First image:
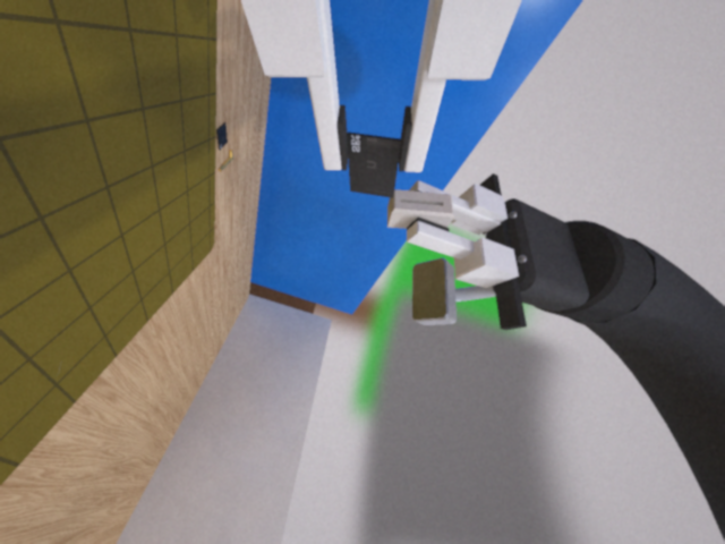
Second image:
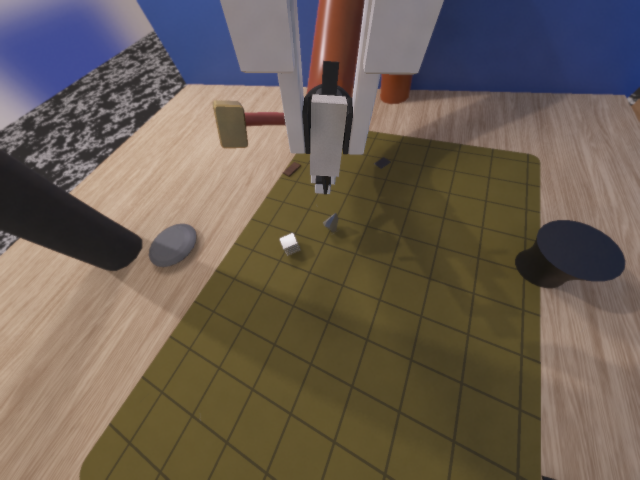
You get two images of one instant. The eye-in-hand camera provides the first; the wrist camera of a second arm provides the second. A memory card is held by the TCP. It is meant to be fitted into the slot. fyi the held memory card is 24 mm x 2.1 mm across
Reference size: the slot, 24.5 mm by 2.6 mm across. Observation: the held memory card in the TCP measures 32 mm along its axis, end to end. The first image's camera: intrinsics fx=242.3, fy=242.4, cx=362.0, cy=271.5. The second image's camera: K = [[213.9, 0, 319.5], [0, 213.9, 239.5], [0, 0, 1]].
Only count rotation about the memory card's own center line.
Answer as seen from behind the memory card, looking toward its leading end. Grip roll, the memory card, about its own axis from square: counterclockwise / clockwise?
Clockwise
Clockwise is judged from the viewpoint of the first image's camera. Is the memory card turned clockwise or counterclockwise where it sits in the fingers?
Clockwise
